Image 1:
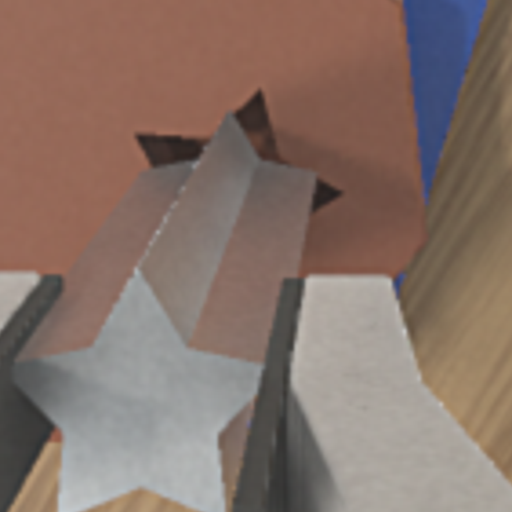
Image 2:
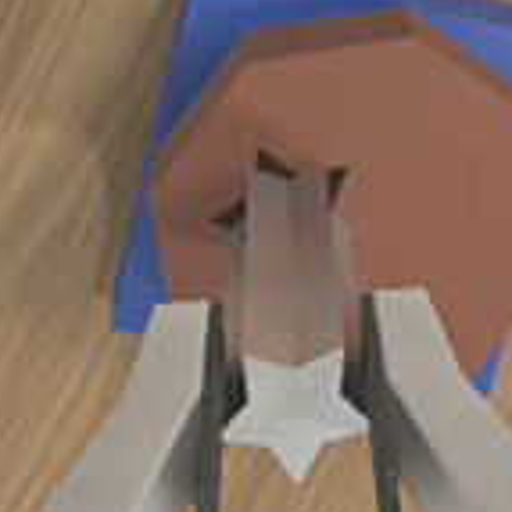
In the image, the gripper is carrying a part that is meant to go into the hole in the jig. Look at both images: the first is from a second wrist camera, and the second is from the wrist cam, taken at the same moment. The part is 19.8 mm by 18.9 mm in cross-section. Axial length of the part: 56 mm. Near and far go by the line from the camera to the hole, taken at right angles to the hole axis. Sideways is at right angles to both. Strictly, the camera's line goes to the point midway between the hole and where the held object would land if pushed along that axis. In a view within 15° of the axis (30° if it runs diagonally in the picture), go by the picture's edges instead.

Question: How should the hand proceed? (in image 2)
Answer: Twist the part 16 deg clockwise, as seen from its rear end. Then guide it straight in.
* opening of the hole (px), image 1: [230, 196]
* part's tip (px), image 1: [229, 199]
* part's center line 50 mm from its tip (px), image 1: [154, 375]
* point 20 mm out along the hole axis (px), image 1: [207, 250]
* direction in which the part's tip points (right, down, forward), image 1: [-0.01, -0.14, 0.99]
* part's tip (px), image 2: [288, 212]
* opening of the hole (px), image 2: [288, 213]
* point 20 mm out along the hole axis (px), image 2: [290, 271]
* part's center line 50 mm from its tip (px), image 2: [294, 382]
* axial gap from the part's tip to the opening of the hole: 0.2 mm
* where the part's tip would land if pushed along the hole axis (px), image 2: [288, 212]
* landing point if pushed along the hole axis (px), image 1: [229, 198]
